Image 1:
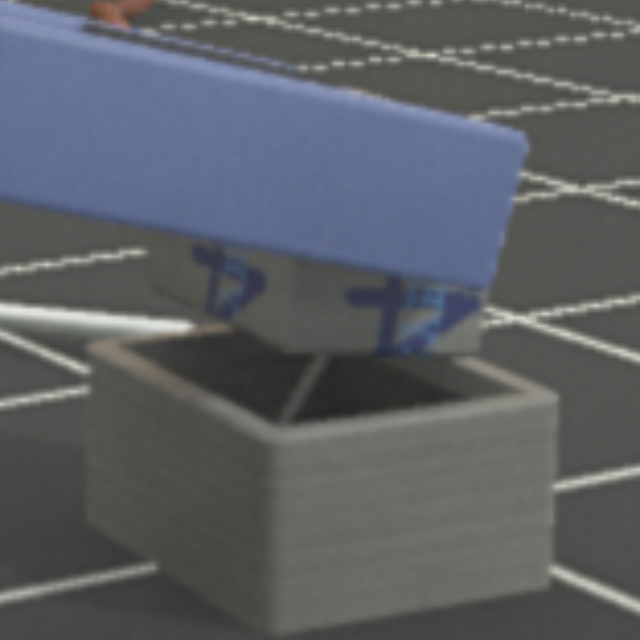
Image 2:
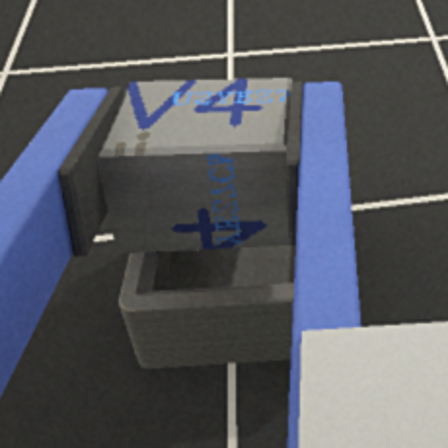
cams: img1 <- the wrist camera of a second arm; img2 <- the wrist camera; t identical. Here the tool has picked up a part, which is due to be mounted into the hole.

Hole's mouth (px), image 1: [314, 367]
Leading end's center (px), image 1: [303, 324]
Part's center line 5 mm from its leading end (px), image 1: [311, 272]
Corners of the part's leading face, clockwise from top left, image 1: [151, 290], [321, 298], [464, 359], [283, 352]
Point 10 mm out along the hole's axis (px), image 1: [316, 262]
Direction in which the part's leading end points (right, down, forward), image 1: [-0.13, 0.96, 0.25]
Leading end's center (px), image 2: [214, 209]
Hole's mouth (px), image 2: [244, 226]
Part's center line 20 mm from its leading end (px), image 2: [203, 115]
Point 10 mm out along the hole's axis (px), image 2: [239, 188]
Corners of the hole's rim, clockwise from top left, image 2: [171, 183], [325, 176], [327, 274], [150, 284]
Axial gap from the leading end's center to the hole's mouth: 3 mm
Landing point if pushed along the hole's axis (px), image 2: [216, 219]
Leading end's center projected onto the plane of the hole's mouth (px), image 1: [303, 353]
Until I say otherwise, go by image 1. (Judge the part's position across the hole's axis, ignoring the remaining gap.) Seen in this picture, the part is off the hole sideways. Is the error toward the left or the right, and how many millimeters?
Toward the left, 1 mm
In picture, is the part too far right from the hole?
No
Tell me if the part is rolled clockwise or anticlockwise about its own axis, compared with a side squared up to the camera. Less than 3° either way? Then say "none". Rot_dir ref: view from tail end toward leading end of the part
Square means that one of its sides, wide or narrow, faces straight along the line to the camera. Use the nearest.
Anticlockwise
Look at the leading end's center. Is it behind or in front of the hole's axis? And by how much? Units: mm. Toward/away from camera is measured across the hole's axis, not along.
Behind, 5 mm
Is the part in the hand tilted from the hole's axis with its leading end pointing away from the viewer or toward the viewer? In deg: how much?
Toward, 4°
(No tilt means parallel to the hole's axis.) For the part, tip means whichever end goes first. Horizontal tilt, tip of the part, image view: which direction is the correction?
Right
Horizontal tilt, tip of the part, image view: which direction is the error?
Left
